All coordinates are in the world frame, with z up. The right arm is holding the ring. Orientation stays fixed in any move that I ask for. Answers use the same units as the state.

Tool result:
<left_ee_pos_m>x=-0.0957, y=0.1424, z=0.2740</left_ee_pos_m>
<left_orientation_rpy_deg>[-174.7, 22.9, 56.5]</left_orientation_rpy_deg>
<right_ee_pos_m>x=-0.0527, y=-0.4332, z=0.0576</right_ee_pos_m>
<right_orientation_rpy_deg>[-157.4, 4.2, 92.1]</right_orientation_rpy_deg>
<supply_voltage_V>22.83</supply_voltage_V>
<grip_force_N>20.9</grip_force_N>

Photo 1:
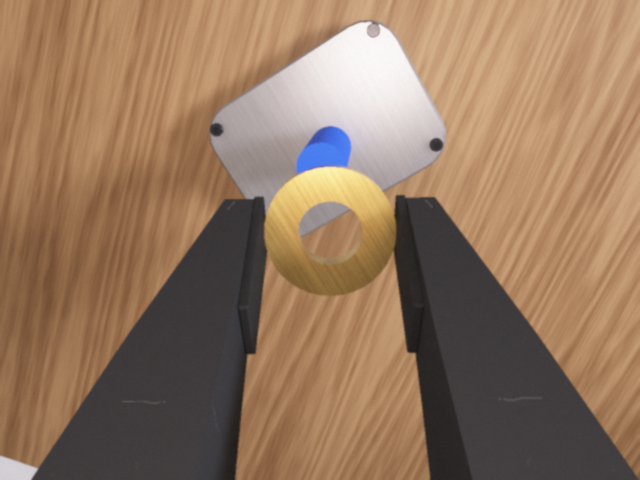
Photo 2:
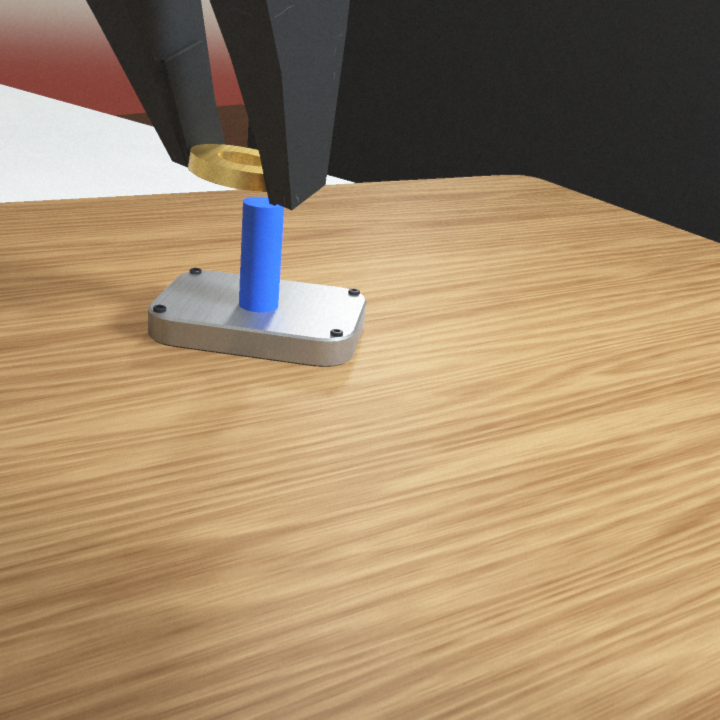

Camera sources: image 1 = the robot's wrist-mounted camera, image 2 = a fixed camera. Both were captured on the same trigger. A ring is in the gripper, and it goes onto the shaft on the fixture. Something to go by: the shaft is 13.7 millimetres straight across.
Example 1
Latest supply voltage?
22.83 V
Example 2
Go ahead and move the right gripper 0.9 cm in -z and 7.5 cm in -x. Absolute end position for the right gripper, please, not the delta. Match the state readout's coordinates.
x=-0.1277, y=-0.4332, z=0.0486
